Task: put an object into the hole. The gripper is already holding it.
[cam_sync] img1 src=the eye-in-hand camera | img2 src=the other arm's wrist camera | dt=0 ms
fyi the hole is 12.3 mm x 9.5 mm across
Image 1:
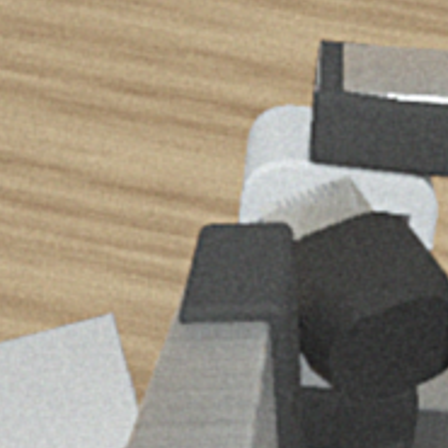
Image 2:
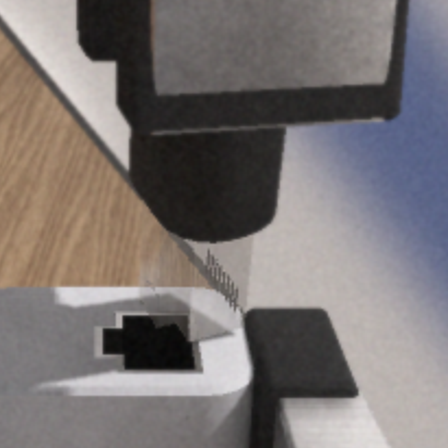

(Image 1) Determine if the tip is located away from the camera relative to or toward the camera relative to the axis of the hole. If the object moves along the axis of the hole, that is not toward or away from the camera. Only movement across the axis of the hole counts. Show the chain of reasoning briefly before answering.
Image 1: tip at (310, 212), hole at (352, 241)
Image 2: tip at (193, 303), hole at (157, 341)
Let g be the gap along the axis, d the offset away from image 1's camera, and s the offset to the right in image 1
s ≈ -5.0 mm
In image 1 it looks -3.8 mm out along the axis: 0.43 g + 0.9 d + 0.03 s = -3.8
In image 2 it looks 4.4 mm out along the axis: 0.88 g - 0.09 d - 0.46 s = 4.4
Solving: g = 1.9 mm, d = -5.0 mm
So: toward
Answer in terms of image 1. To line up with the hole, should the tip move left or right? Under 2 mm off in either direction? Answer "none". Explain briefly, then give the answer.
Tip at (310, 212), hole at (352, 241)
Gap along the axis ≈ 1.8 mm
Pushed straight in, it lands at (310, 206)
Its miss has a component of 40.7 px left
Scale that way ≈ 8.06 px/mm
Offset = 40.7 / 8.06 = 5.0 mm
So: right
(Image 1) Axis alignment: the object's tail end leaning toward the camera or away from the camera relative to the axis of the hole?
away
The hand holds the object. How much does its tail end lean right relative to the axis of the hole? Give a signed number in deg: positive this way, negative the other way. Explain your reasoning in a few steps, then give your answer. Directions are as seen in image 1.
Tip at (310, 212)
30 mm back along its center line: (386, 333)
If it were straight, that would be at (309, 333)
The difference has a component of 76.7 px right
At about 9.75 px/mm, that's 76.7 / 9.75 = 7.9 mm
Its tail end leans asin(7.9 / 30) = 15° that way, so its tip points left
So: 15
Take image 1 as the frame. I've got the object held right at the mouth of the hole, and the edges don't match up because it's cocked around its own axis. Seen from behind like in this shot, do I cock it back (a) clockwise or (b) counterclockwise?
a
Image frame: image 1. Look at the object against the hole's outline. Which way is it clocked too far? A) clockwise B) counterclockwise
B
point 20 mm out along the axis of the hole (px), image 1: (356, 318)
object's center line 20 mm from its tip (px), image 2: (203, 153)
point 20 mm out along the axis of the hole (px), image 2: (161, 165)
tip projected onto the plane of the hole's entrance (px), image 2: (192, 317)
